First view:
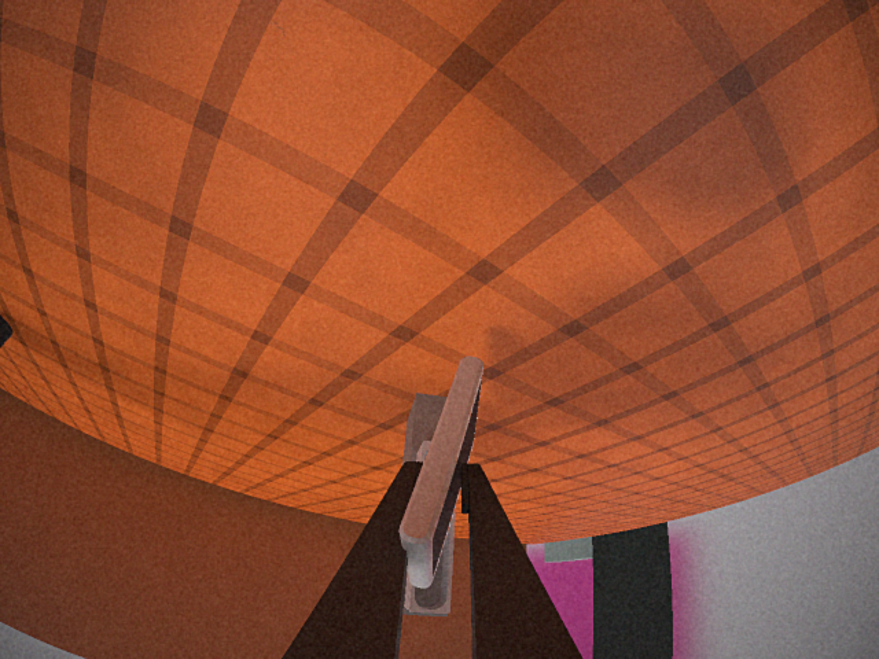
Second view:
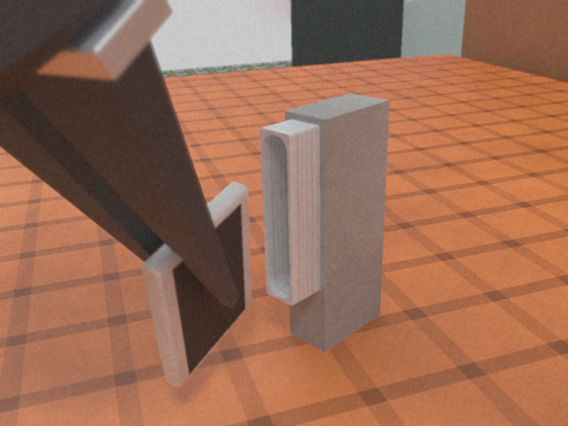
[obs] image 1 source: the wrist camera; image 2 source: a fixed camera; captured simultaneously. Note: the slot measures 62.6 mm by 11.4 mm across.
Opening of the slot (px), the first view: [435, 525]
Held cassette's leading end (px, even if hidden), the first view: [444, 506]
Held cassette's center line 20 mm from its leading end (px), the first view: [446, 477]
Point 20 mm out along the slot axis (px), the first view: [447, 518]
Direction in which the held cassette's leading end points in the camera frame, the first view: [-0.01, 0.77, 0.64]
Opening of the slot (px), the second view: [277, 220]
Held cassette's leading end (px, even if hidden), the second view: [243, 247]
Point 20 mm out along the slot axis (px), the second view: [234, 238]
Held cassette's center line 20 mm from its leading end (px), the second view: [207, 285]
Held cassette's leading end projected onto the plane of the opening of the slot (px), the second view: [277, 231]
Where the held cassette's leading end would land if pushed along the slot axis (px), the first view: [435, 513]
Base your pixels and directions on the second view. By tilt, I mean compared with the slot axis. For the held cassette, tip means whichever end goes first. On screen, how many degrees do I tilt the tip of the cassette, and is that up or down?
19°, down
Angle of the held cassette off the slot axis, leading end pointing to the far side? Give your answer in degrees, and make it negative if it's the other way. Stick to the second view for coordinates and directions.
1
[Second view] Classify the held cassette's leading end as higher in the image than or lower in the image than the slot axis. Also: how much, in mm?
3.8 mm lower
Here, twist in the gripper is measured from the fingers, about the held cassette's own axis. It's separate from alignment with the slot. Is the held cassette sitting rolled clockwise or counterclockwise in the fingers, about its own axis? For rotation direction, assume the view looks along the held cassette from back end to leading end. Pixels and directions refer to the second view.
Clockwise
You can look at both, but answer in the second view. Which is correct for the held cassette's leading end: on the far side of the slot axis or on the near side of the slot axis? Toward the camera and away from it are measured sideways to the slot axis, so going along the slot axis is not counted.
Far side
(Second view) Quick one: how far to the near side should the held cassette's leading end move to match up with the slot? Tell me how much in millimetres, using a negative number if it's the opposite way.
2.1
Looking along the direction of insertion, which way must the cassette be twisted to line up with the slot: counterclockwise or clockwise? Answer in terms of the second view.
counterclockwise
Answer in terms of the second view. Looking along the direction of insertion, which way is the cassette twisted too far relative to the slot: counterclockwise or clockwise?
clockwise
